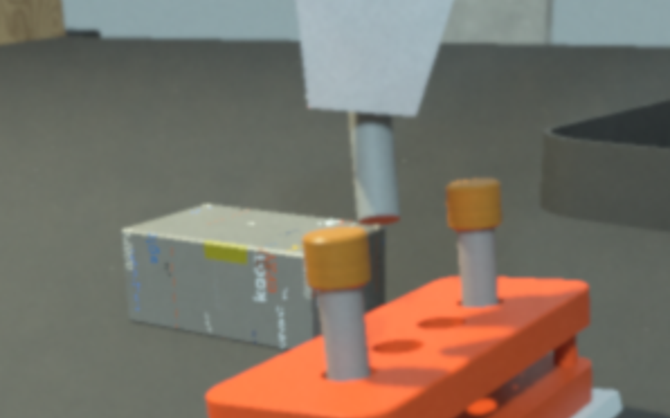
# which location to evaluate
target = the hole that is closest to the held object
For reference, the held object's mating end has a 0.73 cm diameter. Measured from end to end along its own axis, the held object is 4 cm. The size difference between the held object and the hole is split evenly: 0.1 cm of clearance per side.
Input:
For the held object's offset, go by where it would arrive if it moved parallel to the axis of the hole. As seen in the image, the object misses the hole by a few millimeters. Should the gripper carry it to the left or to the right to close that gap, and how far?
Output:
To the right, 1.3 mm
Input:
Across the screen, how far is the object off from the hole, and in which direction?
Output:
1.3 mm to the left
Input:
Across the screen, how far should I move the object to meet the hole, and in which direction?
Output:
1.3 mm to the right
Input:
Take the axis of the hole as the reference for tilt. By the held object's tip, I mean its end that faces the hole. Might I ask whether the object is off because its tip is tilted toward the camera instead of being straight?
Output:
Yes
